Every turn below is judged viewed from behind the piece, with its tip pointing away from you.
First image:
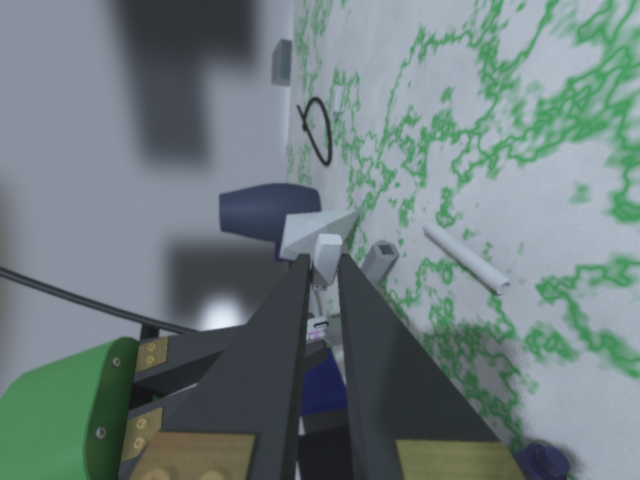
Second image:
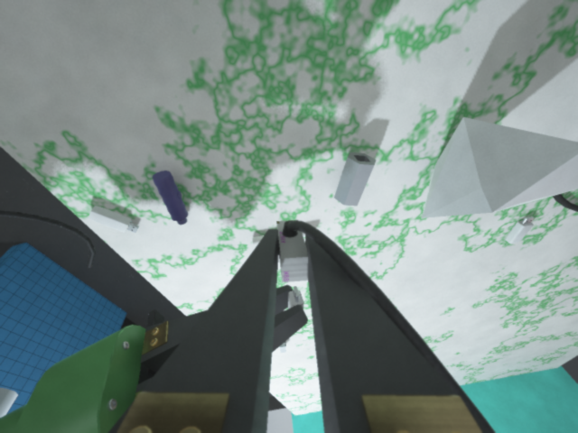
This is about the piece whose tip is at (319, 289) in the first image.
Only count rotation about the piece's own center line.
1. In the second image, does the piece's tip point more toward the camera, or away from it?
Toward

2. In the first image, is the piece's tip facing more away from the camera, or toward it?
Away

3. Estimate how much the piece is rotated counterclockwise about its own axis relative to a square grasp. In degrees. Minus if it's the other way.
6

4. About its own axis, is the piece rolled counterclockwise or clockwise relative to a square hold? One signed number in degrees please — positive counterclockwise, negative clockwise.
6
